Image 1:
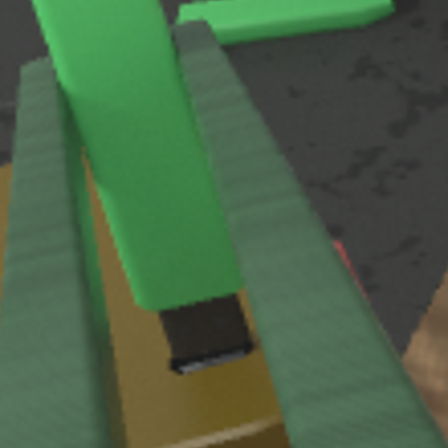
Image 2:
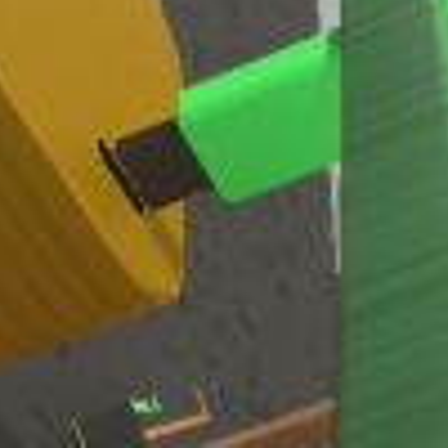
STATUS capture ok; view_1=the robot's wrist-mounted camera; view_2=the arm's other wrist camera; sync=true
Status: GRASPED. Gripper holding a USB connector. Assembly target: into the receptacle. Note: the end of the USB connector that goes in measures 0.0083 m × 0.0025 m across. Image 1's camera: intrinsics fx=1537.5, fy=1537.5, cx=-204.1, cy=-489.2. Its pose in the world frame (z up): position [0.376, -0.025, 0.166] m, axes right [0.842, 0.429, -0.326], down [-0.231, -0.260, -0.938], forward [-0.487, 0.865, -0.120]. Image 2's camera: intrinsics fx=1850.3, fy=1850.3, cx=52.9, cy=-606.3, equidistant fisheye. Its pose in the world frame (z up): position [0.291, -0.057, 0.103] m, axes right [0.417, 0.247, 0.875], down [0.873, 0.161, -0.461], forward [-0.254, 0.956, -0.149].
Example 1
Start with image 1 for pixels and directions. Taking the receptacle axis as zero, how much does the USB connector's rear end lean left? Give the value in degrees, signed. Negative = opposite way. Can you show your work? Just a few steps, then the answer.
Leading end at (211, 344)
30 mm back along its center line: (125, 88)
If it were straight, that would be at (123, 82)
The difference has a component of 0.4 px right
At about 10.07 px/mm, that's 0.4 / 10.07 = 0.0 mm
Its rear end leans asin(0.0 / 30) = 0° that way
Answer: 0

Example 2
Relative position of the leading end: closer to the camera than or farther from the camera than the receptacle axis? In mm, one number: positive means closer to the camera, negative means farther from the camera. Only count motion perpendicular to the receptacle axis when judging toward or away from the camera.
0.0

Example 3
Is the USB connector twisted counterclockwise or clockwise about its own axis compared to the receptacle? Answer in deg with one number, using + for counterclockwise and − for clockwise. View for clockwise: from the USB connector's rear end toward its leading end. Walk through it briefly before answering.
Across its leading end, its midline runs from (172, 353) to (250, 335)
Matched to the receptacle, that would run from (172, 355) to (250, 334)
So it's rolled about 3° clockwise
Answer: -3

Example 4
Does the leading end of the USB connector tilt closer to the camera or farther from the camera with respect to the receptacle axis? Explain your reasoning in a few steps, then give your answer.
Leading end at (211, 344)
30 mm back along its center line: (125, 88)
If it were straight, that would be at (123, 82)
The difference has a component of 6.1 px closer to the camera
At about 5.4 px/mm, that's 6.1 / 5.4 = 1.1 mm
Its rear end leans asin(1.1 / 30) = 2° that way, so its leading end points farther from the camera
Answer: Farther
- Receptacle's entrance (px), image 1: (211, 354)
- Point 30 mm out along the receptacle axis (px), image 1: (123, 93)
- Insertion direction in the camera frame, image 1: [0.33, 0.94, 0.12]
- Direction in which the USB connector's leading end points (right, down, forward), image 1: [0.33, 0.93, 0.16]
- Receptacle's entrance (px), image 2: (121, 178)
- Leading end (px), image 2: (133, 176)
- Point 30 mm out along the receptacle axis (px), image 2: (421, 48)
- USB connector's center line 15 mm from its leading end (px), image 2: (282, 117)
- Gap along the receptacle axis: 1.1 mm
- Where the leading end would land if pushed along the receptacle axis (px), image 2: (123, 180)
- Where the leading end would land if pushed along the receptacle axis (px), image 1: (214, 353)

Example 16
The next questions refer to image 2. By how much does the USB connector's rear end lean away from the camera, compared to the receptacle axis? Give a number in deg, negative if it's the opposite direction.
-2

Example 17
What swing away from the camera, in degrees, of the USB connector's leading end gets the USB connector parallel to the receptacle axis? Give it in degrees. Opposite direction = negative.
-2
